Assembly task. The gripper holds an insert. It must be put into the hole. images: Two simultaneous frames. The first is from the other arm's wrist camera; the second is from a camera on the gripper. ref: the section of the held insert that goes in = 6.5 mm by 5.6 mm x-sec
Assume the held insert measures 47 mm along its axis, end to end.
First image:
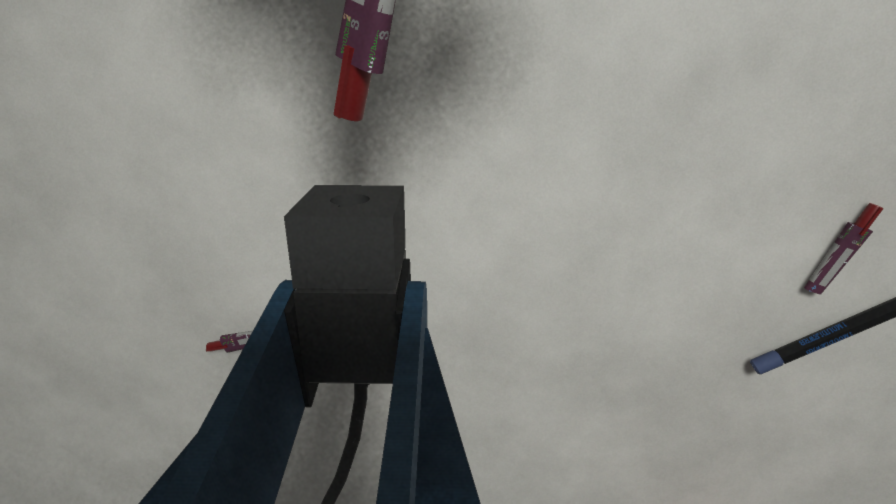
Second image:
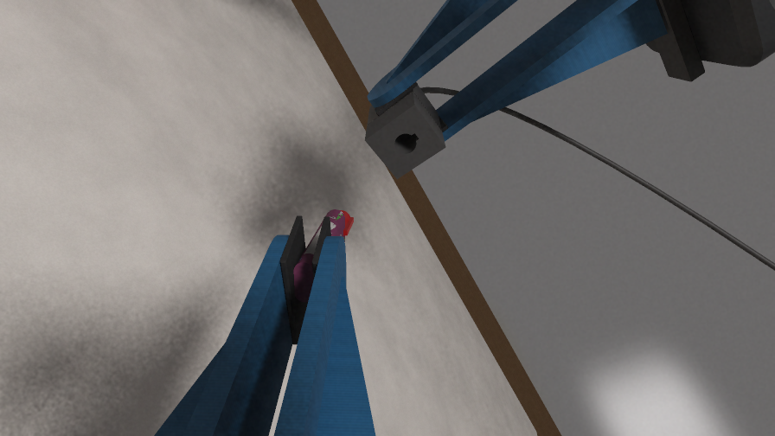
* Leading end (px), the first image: [349, 116]
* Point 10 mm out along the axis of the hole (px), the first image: [345, 137]
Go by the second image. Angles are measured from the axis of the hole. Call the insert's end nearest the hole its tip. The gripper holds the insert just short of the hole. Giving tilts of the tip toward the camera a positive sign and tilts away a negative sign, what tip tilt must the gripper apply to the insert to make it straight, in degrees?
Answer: +18°
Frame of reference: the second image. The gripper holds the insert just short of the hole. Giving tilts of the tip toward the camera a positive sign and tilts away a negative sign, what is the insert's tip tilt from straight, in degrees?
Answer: -18°
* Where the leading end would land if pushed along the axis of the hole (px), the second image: [344, 202]
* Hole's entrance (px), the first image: [350, 199]
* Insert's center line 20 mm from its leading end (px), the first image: [368, 14]
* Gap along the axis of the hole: 9.8 mm
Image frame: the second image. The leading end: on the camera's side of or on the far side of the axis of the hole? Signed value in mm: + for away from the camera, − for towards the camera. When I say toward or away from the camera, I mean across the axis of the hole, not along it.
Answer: 22.2
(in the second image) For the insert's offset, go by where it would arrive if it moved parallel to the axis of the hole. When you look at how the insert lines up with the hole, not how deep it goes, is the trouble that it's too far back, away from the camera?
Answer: Yes
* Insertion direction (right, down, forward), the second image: [0.02, -0.55, 0.83]
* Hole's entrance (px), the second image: [405, 143]
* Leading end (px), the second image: [341, 219]
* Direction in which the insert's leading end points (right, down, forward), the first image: [-0.28, 0.81, 0.51]
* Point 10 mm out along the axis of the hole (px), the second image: [406, 158]
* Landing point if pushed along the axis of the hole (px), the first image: [352, 162]
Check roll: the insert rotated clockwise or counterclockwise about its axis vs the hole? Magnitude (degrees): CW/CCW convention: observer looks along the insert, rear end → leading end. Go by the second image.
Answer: Clockwise, 38 degrees
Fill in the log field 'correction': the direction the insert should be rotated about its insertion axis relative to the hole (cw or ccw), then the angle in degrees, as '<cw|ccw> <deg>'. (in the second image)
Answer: ccw 38
